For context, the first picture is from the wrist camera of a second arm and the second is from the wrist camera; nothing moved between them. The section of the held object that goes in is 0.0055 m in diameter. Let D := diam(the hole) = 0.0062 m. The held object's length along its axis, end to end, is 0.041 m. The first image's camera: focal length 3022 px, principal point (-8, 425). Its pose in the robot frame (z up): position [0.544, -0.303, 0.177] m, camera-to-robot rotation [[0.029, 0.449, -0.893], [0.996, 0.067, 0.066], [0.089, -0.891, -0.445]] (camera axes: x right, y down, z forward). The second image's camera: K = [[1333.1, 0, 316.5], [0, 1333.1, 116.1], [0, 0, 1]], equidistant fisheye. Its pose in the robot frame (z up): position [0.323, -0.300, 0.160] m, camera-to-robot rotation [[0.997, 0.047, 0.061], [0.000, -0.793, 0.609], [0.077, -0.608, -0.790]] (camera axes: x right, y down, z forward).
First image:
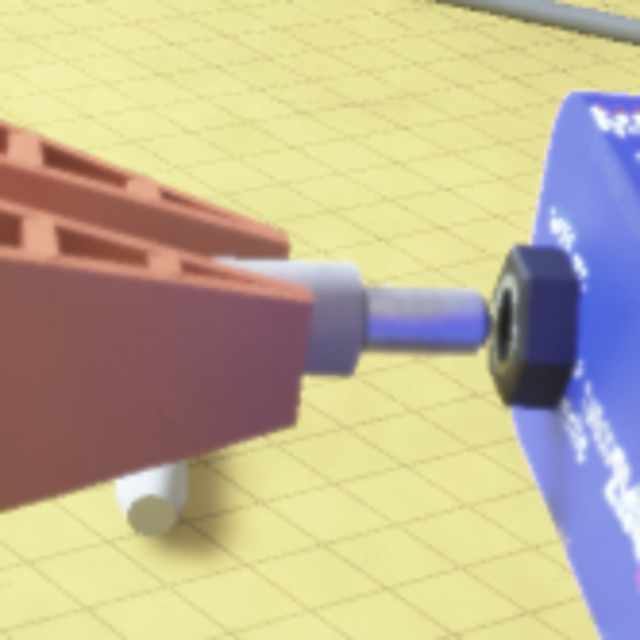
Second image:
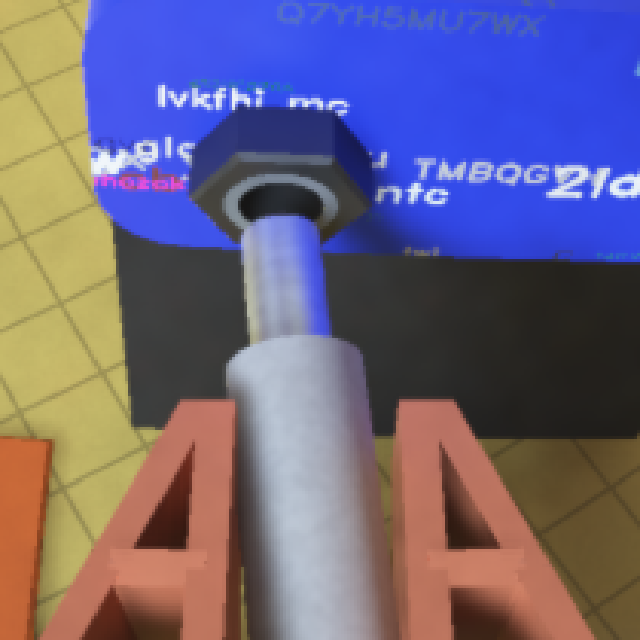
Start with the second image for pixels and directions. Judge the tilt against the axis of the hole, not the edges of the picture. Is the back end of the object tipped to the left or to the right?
right

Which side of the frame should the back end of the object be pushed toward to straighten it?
Left

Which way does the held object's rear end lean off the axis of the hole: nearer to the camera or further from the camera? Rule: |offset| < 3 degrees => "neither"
neither

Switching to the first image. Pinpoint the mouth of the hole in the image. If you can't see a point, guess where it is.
(505, 325)

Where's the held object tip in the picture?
(483, 323)

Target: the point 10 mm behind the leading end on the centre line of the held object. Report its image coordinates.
(361, 320)

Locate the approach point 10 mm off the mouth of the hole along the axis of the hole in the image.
(381, 316)

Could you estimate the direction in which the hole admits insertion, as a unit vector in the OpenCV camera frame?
[1.00, 0.07, 0.07]

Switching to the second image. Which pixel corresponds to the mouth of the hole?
(280, 206)

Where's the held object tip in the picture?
(279, 227)

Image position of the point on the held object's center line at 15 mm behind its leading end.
(300, 422)

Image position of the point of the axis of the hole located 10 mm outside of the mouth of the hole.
(278, 330)

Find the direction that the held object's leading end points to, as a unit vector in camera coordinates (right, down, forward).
[-0.11, -0.79, 0.60]

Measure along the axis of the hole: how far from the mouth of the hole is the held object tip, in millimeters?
1.8 mm

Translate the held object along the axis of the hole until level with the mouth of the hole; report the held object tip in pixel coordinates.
(279, 206)

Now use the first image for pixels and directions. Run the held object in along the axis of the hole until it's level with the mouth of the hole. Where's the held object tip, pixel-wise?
(505, 324)

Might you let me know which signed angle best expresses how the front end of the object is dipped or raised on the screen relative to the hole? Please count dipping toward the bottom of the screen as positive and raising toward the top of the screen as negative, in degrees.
-2.6°

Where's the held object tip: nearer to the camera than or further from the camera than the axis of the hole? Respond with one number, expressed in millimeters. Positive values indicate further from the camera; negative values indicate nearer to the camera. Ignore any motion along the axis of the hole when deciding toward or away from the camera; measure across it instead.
0.1

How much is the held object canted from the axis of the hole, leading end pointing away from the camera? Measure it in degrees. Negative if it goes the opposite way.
5.5
